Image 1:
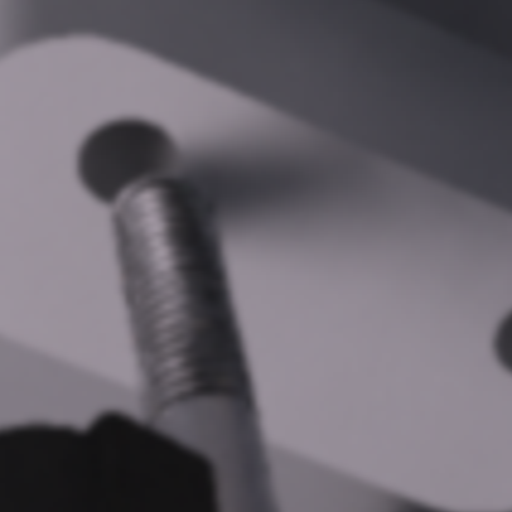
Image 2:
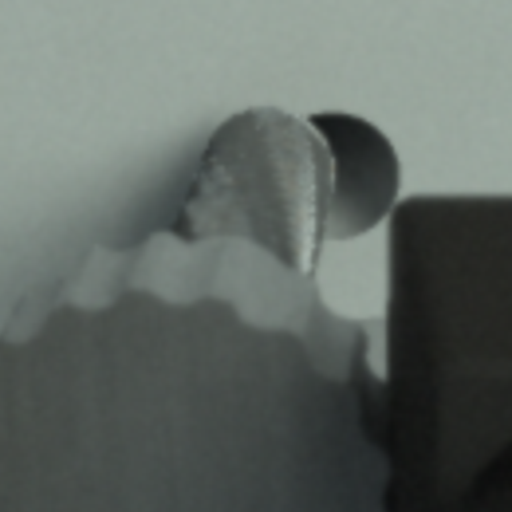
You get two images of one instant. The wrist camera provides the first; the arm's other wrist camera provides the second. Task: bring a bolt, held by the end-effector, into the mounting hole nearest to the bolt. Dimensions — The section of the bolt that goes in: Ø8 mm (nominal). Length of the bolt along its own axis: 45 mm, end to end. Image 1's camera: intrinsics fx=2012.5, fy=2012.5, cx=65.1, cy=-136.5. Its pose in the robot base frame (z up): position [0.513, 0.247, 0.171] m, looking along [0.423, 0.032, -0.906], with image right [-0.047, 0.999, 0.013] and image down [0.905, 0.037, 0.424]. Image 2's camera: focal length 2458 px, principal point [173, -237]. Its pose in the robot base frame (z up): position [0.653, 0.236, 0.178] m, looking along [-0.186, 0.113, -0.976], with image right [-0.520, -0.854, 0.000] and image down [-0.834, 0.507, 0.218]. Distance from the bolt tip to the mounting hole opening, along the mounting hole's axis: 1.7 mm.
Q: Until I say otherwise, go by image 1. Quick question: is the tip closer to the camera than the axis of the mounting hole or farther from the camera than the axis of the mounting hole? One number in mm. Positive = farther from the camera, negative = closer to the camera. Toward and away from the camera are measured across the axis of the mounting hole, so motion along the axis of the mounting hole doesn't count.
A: 3.3
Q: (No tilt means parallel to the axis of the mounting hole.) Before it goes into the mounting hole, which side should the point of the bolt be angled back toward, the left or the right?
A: It should be angled back toward the right.
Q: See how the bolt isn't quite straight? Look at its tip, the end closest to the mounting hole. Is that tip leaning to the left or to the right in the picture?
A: Left
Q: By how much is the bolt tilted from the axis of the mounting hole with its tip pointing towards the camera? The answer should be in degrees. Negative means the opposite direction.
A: 8
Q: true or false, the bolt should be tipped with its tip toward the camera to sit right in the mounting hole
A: false
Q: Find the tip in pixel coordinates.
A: [161, 209]
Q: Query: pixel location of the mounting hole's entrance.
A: [129, 163]
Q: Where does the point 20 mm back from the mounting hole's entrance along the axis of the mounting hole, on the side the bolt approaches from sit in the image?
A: [141, 326]
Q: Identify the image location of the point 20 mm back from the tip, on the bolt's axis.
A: [199, 406]
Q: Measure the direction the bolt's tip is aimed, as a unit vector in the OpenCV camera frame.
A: [-0.09, -0.54, 0.84]
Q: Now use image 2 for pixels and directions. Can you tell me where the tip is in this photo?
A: [269, 168]
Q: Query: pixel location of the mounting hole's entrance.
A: [331, 177]
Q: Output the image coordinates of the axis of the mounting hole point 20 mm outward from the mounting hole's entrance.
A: [355, 324]
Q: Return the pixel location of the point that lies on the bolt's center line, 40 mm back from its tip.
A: [178, 460]
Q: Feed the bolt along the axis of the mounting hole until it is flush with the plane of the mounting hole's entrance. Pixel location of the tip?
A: [268, 157]
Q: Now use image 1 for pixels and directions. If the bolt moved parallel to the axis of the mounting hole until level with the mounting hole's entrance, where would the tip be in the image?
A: [160, 197]
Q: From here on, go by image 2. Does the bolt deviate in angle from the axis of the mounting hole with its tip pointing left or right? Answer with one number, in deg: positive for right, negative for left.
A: 7
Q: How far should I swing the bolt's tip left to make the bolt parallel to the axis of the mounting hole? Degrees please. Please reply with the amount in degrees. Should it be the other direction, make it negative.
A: 7
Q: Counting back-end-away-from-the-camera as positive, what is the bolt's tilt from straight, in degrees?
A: -5 degrees
